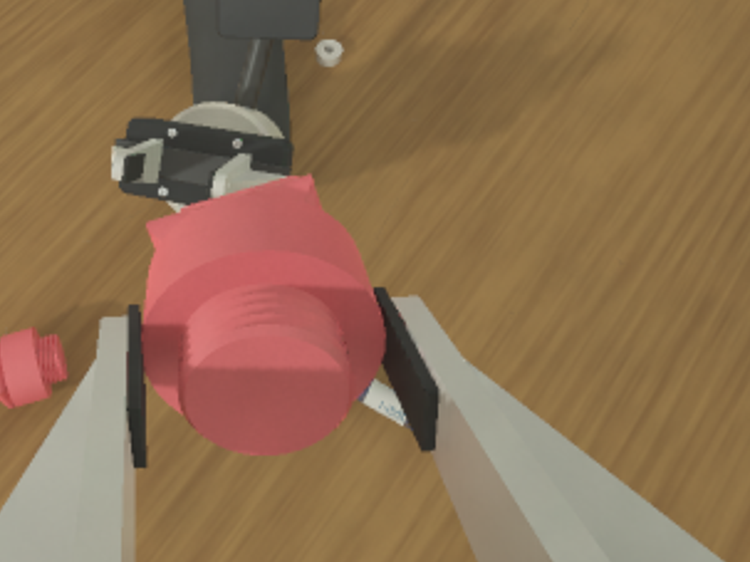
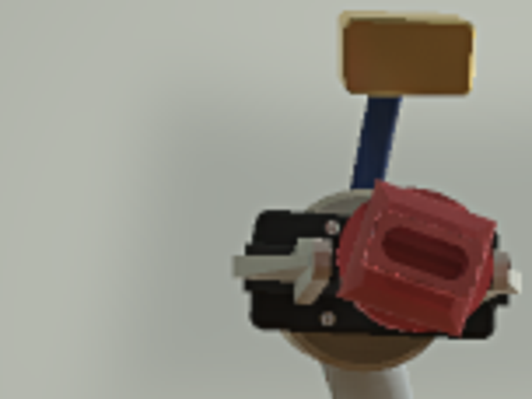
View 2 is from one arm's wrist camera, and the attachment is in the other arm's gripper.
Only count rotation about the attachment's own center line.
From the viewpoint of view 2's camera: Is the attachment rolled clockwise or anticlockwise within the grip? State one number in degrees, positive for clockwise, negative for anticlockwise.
15.8
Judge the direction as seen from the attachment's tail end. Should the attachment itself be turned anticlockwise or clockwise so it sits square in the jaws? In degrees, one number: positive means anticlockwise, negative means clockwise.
-15.8
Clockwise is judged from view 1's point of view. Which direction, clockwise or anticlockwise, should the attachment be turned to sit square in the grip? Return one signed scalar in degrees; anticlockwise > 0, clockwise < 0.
-15.8
